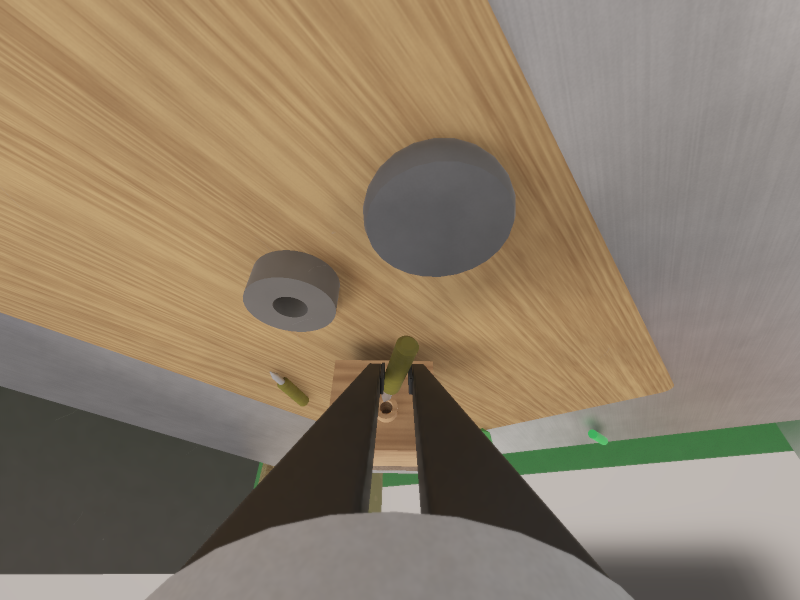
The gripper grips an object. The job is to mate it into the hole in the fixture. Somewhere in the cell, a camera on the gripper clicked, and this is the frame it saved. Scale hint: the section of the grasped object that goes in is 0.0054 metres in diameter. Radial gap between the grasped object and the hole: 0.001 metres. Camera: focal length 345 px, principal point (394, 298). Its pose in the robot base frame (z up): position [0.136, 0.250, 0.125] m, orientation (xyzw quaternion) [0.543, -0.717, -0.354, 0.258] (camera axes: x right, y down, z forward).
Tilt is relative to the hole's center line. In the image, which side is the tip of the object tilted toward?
Left

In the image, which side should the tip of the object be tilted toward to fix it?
Right

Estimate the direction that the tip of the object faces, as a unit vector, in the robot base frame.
[-0.89, 0.45, 0.01]

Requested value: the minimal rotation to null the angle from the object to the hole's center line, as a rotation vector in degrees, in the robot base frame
[0, -1, 11]
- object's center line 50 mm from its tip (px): (401, 359)

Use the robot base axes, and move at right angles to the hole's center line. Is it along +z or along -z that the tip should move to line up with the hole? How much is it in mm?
-z, 0.4 mm

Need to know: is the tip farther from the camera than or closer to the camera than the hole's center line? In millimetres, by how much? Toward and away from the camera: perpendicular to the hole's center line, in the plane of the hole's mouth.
closer, 0.3 mm

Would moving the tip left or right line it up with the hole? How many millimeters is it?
right, 1.1 mm

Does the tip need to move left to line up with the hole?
no

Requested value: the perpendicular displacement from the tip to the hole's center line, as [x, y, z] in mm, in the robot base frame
[-0.3, -1.0, -0.4]
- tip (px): (383, 401)
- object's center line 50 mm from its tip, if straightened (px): (381, 359)
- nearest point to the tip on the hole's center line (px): (385, 400)
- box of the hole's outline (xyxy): [379, 401, 392, 413]
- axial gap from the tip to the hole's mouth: 9.8 mm
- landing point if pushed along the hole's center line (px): (384, 407)
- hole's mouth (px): (386, 407)
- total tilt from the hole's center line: 10.7 degrees
